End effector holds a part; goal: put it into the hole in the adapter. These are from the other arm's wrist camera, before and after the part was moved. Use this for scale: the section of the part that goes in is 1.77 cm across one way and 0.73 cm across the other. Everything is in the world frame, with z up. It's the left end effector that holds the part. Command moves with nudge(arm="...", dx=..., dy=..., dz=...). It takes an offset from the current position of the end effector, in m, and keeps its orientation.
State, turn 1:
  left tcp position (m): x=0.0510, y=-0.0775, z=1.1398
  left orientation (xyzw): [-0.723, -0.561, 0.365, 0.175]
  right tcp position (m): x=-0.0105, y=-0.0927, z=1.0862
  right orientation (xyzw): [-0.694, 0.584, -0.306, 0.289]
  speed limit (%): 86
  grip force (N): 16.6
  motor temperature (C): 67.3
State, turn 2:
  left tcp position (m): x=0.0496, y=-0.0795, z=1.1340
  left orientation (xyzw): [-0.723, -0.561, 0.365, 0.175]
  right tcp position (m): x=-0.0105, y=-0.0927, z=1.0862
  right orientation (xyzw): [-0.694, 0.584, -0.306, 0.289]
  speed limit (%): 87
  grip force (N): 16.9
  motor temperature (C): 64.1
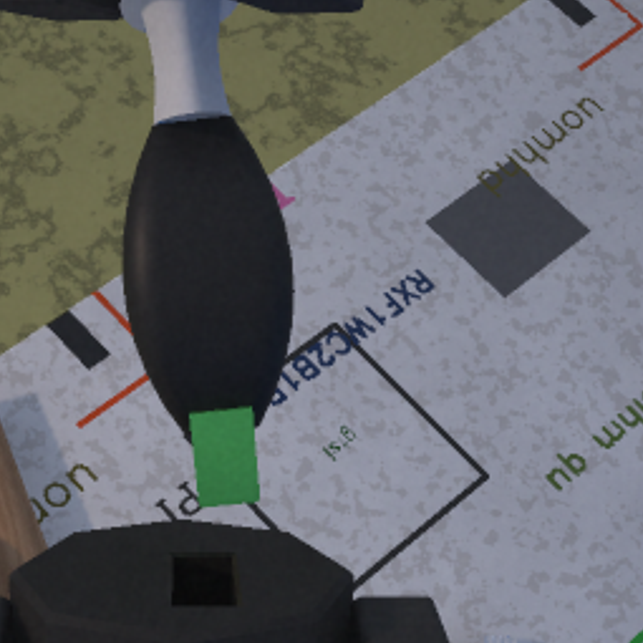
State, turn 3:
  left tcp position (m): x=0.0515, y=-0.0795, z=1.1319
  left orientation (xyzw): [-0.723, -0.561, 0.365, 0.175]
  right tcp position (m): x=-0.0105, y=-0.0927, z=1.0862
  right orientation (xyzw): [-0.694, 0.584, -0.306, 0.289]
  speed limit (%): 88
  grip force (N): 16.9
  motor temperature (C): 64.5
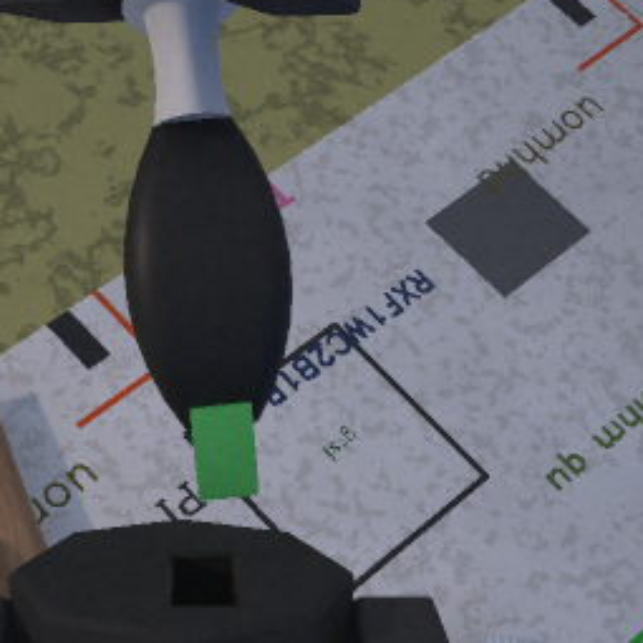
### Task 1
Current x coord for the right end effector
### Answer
-0.0105
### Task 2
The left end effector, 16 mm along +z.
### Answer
nudge(arm="left", dx=0.0000, dy=0.0000, dz=0.0160)
